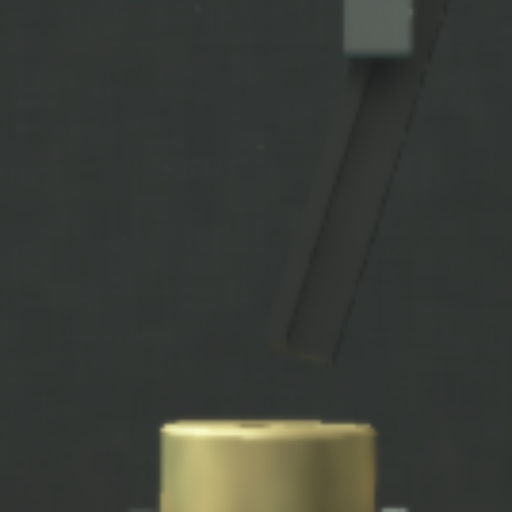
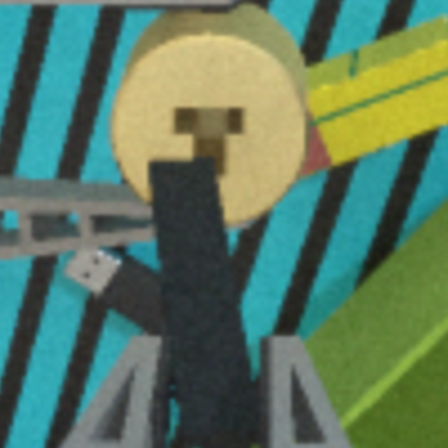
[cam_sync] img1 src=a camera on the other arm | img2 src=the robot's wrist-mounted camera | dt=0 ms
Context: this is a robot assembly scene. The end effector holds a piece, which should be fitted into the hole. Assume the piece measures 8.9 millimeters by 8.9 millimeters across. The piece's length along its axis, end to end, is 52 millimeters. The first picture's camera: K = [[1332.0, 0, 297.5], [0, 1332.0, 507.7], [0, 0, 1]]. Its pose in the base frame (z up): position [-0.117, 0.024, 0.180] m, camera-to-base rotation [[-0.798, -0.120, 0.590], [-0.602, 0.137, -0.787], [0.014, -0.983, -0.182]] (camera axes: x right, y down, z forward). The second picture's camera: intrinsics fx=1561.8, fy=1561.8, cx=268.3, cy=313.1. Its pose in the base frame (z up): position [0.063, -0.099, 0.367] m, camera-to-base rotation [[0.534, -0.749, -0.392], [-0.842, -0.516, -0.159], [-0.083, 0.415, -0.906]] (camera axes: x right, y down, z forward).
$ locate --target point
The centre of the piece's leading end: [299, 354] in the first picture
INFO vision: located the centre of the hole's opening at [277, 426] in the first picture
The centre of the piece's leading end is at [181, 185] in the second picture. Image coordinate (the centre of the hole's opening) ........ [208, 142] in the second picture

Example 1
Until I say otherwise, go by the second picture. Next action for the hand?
Tilt the piece's tail end 10° left and 15° closer to the camera, pivoting on its leading end. Move the piece 3 mm right and 4 mm closer to the camera. Then guide it straight in.
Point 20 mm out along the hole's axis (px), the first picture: [279, 272]
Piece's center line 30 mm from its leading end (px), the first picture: [369, 132]
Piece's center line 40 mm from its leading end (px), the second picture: [210, 385]
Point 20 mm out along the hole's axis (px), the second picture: [202, 190]
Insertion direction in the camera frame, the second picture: [0.00, -0.41, 0.91]
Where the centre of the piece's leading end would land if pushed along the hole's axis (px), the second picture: [184, 163]
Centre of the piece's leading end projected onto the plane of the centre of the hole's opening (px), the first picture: [298, 427]
